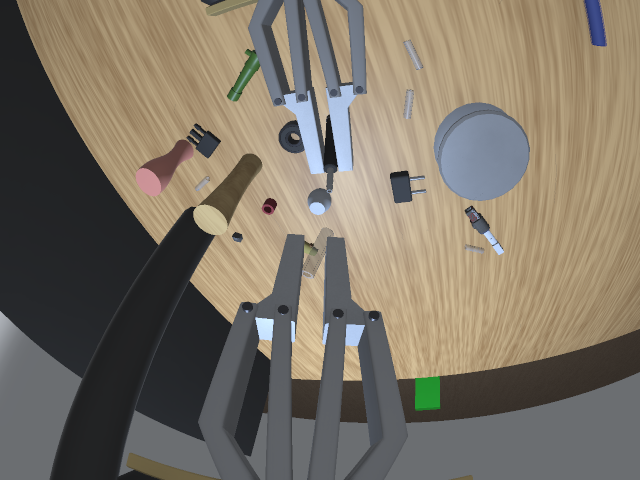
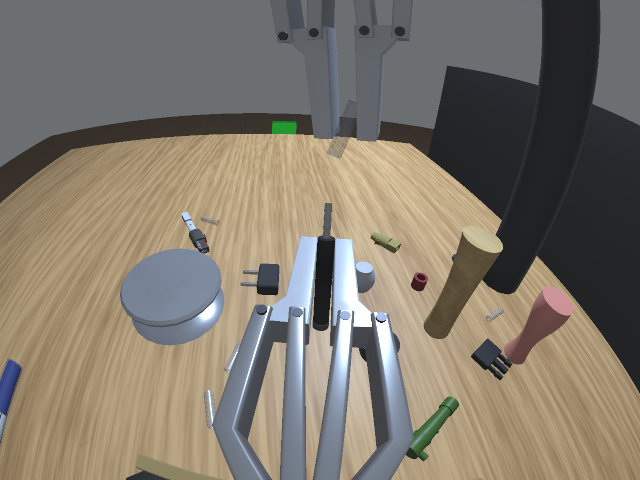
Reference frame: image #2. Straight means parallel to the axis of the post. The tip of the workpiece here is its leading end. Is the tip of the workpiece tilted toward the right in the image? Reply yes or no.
no
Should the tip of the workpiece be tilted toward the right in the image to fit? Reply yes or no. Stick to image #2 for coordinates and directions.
yes
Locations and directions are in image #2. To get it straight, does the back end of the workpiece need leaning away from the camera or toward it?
Away from the camera
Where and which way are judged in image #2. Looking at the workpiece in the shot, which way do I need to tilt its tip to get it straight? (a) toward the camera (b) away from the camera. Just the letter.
a
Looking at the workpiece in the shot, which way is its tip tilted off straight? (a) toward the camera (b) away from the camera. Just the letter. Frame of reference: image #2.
b
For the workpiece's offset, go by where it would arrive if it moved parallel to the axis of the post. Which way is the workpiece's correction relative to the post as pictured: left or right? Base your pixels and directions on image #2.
Left
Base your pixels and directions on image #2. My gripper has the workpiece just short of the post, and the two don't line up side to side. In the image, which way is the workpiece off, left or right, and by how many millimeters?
Right, 1.2 mm
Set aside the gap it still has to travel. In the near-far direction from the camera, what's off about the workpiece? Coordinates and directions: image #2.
It's too far from the camera.
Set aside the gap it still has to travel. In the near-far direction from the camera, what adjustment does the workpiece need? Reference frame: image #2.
Move it nearer the camera.
